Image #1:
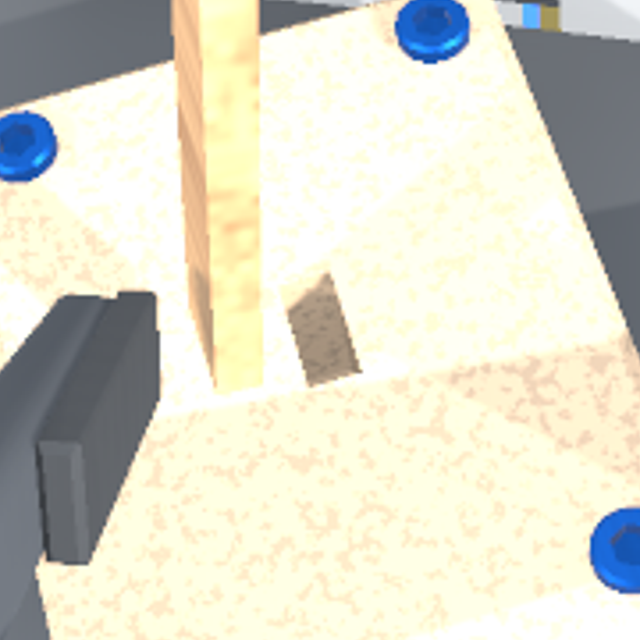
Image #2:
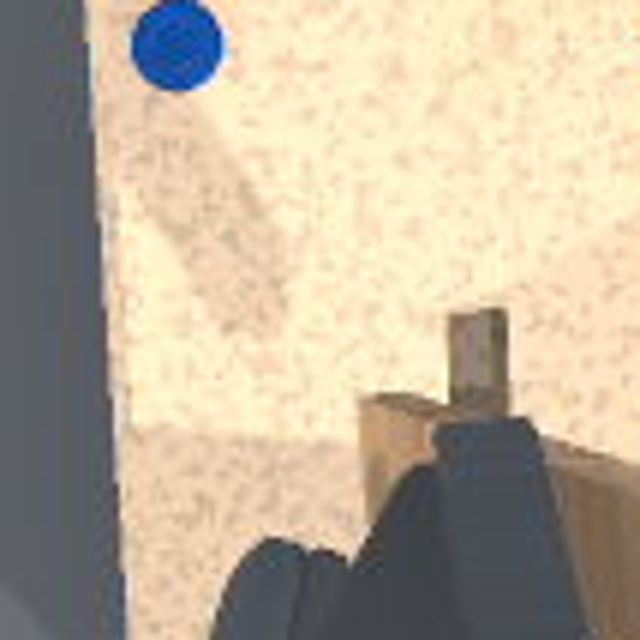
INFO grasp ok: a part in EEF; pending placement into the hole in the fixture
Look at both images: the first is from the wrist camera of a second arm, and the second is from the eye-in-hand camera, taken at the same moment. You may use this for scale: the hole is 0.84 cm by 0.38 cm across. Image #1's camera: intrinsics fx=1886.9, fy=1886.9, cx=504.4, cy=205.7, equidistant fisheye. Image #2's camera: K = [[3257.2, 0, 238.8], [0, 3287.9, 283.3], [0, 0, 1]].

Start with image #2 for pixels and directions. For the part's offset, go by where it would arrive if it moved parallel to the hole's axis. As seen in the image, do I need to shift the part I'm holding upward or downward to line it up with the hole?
upward
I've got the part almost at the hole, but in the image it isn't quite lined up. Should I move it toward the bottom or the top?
top
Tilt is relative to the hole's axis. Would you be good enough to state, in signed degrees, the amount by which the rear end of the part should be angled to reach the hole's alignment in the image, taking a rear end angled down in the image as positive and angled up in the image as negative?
+9°
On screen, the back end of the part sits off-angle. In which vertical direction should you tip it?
Down
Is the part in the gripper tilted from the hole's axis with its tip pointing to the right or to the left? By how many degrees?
9° left
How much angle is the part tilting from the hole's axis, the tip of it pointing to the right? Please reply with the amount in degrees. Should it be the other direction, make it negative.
-9
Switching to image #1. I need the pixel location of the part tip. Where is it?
(225, 345)
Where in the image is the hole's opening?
(319, 328)
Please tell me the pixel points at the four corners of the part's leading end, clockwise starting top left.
(188, 306), (233, 297), (263, 385), (216, 395)
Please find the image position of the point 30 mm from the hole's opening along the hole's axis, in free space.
(255, 70)
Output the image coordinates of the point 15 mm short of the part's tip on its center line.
(218, 184)
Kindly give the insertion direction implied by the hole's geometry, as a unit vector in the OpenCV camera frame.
[0.04, 0.53, 0.85]
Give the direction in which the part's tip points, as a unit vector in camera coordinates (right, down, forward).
[-0.08, 0.69, 0.72]
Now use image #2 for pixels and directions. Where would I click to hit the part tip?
(385, 457)
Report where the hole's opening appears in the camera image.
(479, 376)
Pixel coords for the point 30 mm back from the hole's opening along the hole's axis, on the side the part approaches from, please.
(520, 503)
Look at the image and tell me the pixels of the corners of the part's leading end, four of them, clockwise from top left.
(354, 396), (403, 390), (416, 517), (366, 523)
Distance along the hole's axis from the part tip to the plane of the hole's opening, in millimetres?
6.8 mm
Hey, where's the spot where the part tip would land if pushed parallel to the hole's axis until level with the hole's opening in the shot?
(380, 429)
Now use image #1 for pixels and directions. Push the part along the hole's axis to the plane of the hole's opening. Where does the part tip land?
(241, 392)
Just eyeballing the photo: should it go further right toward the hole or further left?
It should go further right.
